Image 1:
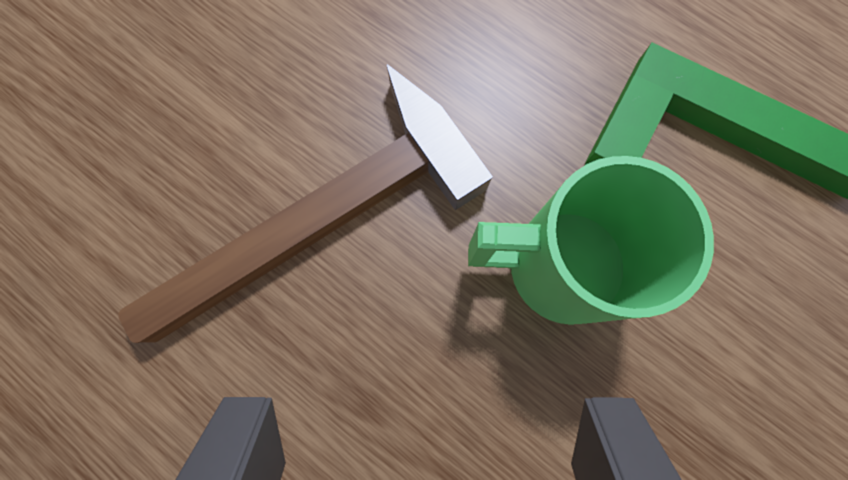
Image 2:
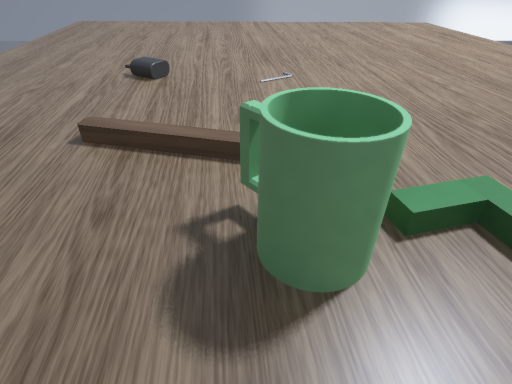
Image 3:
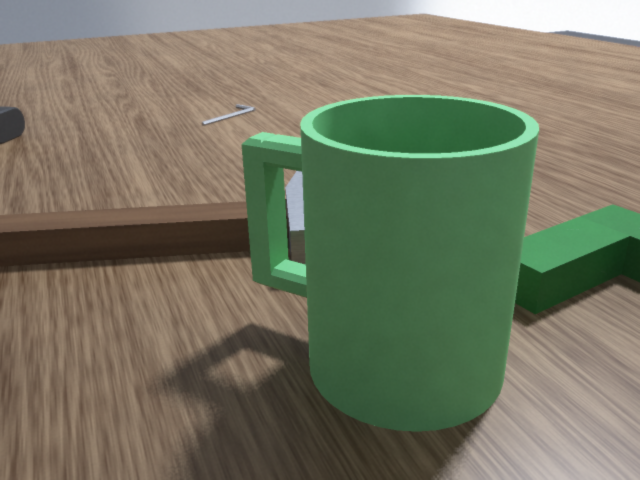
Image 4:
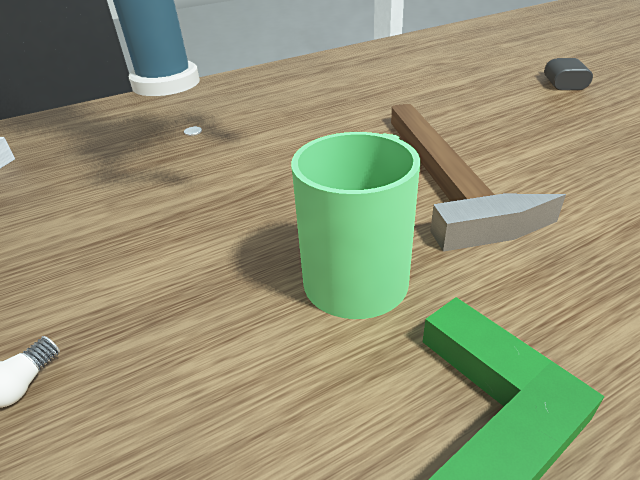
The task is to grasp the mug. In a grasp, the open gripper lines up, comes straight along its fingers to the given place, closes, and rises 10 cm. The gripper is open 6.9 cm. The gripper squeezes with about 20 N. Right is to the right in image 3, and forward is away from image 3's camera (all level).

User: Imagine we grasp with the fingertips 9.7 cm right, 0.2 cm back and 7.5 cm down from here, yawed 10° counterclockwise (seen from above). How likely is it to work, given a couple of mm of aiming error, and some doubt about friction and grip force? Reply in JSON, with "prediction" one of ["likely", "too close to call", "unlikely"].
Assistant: {"prediction": "unlikely"}
